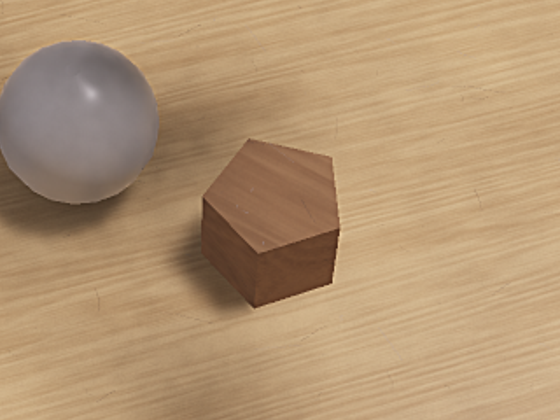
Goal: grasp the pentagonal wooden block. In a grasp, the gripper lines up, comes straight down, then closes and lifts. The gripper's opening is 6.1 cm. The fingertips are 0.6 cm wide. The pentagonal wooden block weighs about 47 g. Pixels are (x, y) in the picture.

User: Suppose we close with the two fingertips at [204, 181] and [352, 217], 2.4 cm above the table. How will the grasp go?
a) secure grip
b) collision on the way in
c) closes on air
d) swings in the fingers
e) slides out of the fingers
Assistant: a
